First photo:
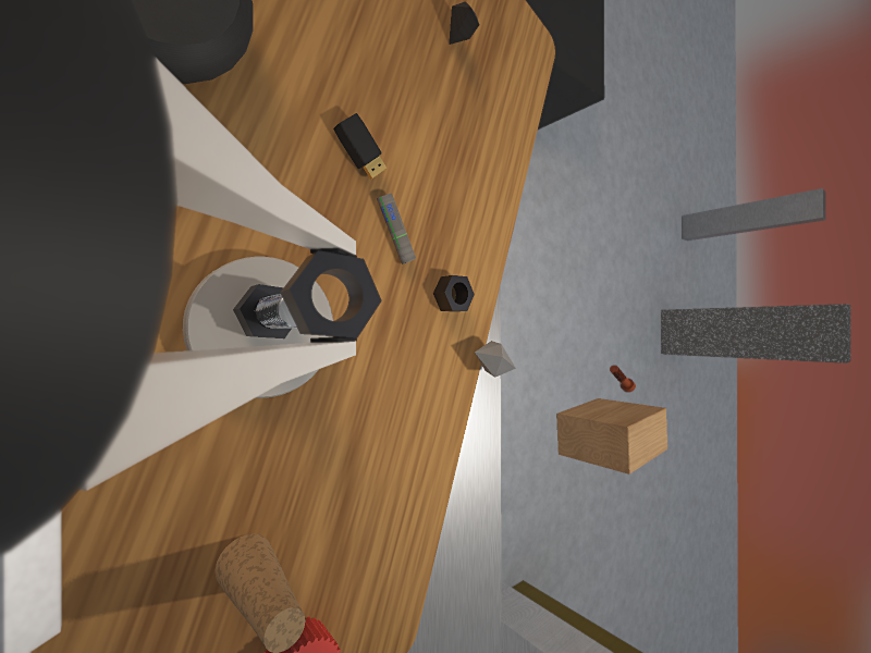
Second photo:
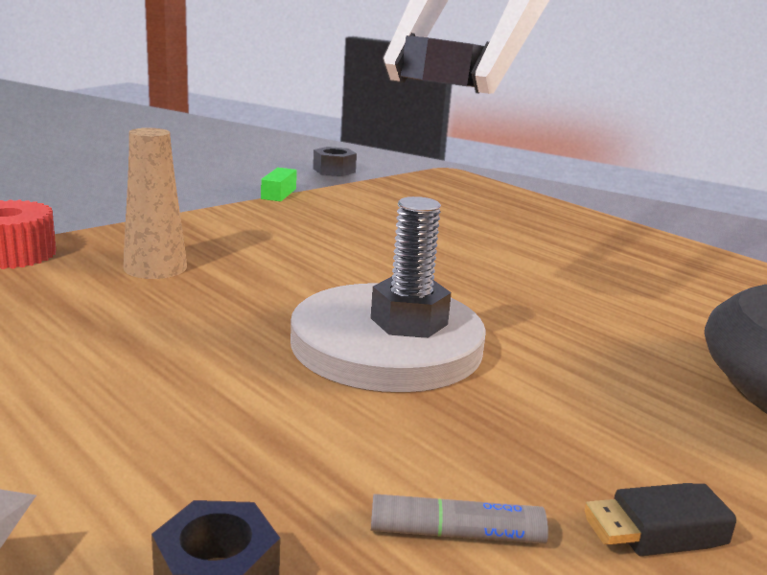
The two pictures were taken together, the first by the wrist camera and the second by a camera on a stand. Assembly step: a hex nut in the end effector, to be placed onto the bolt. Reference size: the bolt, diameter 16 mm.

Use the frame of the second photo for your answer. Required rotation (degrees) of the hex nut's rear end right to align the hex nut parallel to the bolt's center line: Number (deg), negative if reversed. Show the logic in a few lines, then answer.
Leading end at [443, 82]
10 mm back along its center line: [447, 52]
If it were straight, that would be at [445, 52]
The difference has a component of 1.7 px right
At about 2.95 px/mm, that's 1.7 / 2.95 = 0.6 mm
Its rear end leans asin(0.6 / 10) = 3° that way, so its leading end points left
Final answer: -3
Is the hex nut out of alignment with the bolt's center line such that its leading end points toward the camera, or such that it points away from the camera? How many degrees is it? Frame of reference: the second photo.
Toward, 7 deg
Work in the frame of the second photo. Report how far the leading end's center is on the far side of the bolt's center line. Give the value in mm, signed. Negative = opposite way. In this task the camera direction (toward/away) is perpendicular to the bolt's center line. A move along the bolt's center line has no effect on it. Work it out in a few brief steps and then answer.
The second photo: leading end at [443, 82], bolt at [419, 202]
The first photo: leading end at [325, 298], bolt at [297, 309]
Let g be the gap along the axis, d the offset away from the second photo's camera, and s the offset to the right in the second photo
s ≈ 4.4 mm
In the second photo it looks 41.6 mm out along the axis: 0.96 g + 0.28 d = 41.6
In the first photo it looks 9.6 mm out along the axis: 0.35 g - 0.9 d - 0.27 s = 9.6
Solving: g = 42.1 mm, d = 4.4 mm
Final answer: 4.4
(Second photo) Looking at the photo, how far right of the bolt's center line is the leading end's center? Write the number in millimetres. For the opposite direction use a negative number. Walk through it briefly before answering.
Leading end at [443, 82], bolt at [419, 202]
Gap along the axis ≈ 42.1 mm
Pushed straight on, it lands at [432, 200]
Its miss has a component of 12.2 px right
Scale that way ≈ 2.77 px/mm
Offset = 12.2 / 2.77 = 4.4 mm
Final answer: 4.4
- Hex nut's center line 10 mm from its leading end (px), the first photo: [334, 296]
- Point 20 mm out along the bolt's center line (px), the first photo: [315, 307]
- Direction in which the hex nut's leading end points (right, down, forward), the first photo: [-0.53, 0.01, 0.85]
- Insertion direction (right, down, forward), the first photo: [-0.63, 0.00, 0.77]
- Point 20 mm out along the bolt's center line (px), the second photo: [424, 147]
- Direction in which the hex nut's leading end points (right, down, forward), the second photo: [-0.13, 0.95, 0.28]
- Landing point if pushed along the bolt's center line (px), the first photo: [283, 303]
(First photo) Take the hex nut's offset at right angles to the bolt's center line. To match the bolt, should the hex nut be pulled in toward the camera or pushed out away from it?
Pushed out
